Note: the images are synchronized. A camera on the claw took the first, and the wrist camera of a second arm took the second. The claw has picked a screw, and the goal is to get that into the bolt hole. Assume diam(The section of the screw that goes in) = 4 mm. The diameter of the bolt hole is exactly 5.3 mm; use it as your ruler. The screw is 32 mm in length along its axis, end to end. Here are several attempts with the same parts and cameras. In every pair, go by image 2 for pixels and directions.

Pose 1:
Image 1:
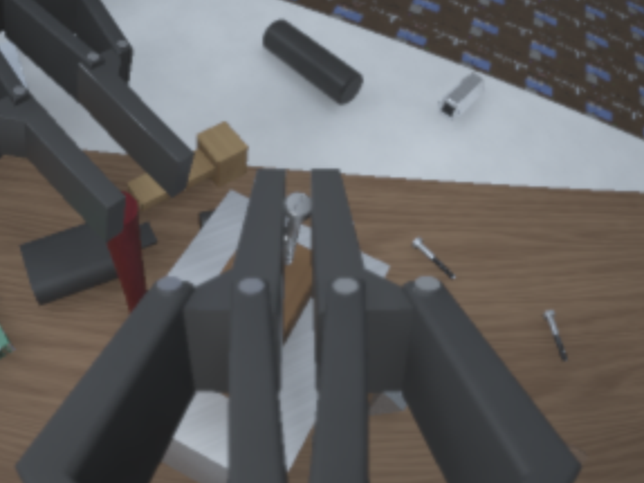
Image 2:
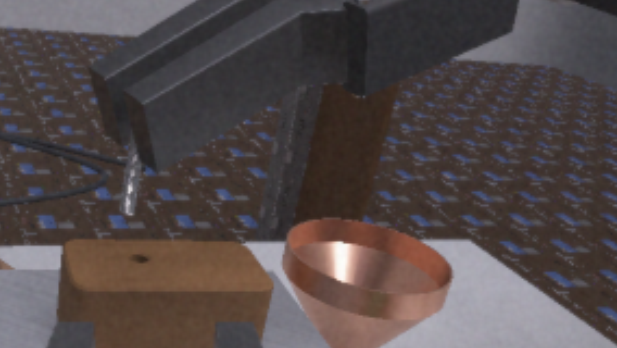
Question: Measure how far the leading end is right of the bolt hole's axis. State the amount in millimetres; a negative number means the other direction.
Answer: -5
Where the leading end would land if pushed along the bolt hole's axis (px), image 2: (121, 254)
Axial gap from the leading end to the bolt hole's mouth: 13 mm

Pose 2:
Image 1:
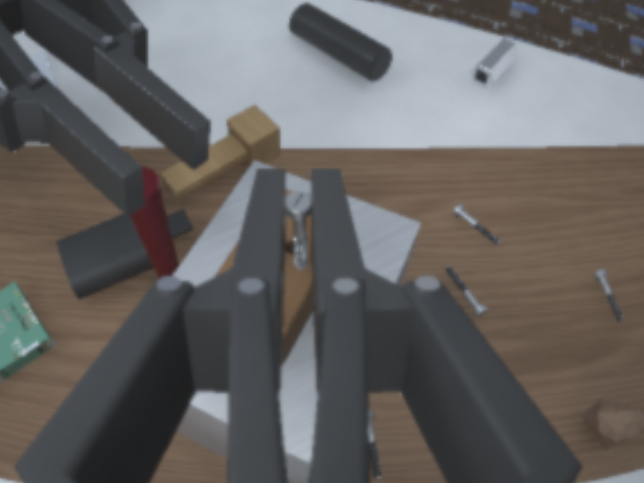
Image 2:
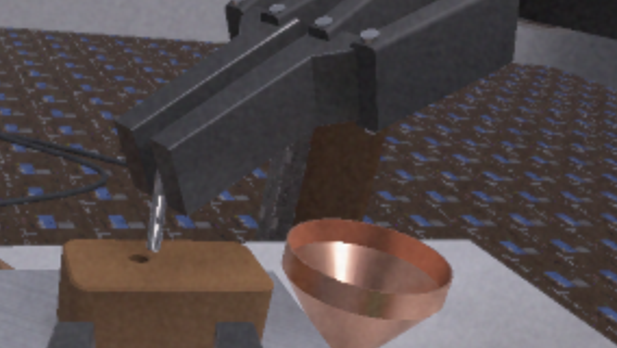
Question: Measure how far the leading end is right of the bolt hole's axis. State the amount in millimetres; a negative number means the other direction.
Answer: 4
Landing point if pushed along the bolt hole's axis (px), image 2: (153, 248)
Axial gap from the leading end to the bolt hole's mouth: 0 mm

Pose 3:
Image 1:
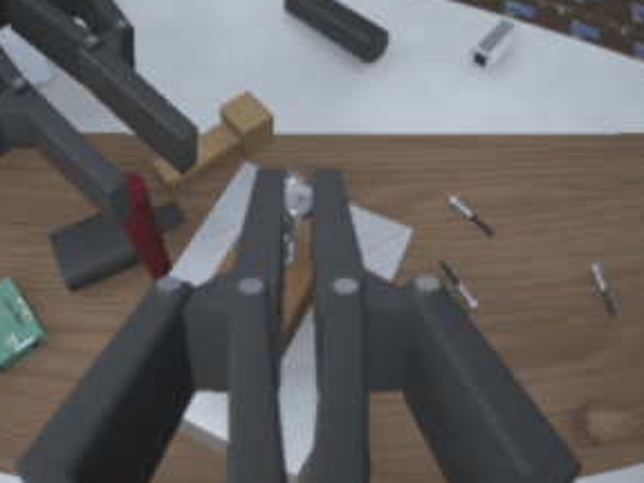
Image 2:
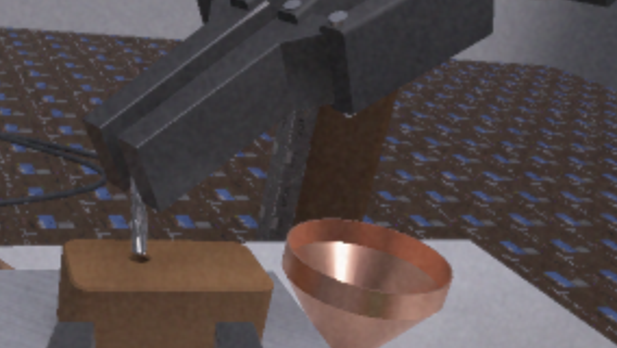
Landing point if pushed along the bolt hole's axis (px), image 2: (138, 255)
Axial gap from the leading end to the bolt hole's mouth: 1 mm

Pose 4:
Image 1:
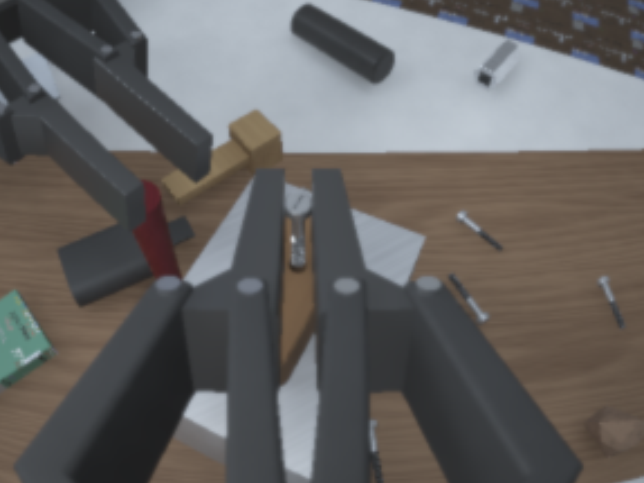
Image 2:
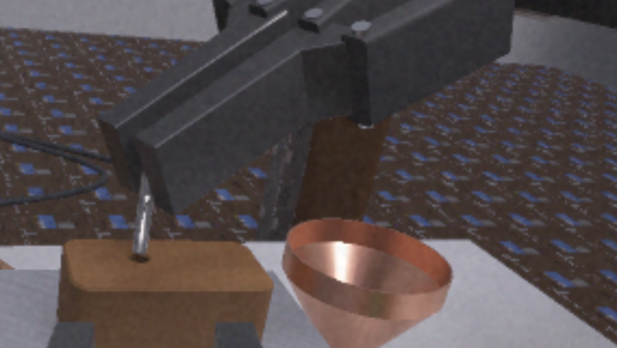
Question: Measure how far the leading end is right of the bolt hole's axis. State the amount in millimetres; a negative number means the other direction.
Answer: 0
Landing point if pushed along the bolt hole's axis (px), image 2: (138, 257)
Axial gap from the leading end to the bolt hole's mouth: 2 mm

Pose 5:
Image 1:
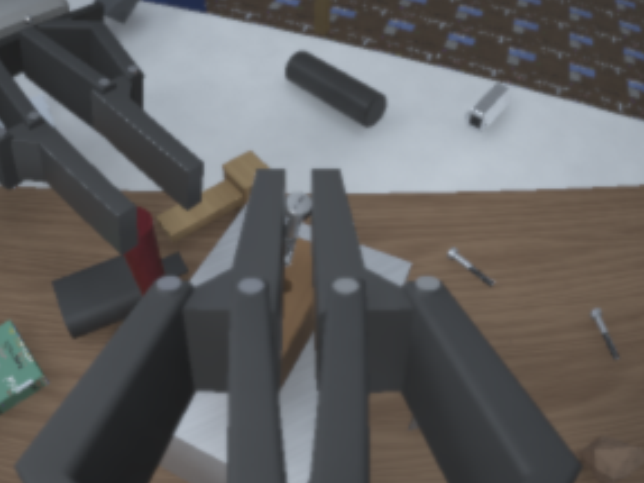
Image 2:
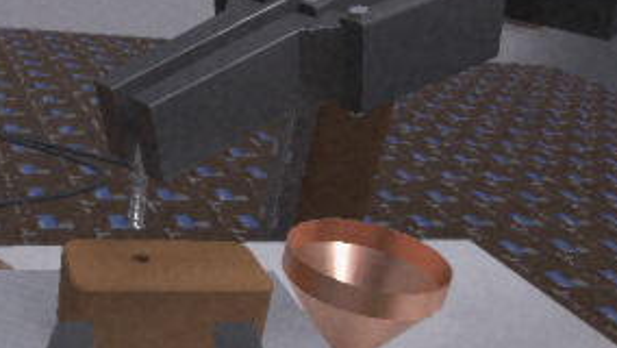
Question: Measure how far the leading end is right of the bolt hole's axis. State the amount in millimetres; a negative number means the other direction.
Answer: -2
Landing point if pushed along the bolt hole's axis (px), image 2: (131, 258)
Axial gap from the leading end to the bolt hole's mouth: 9 mm
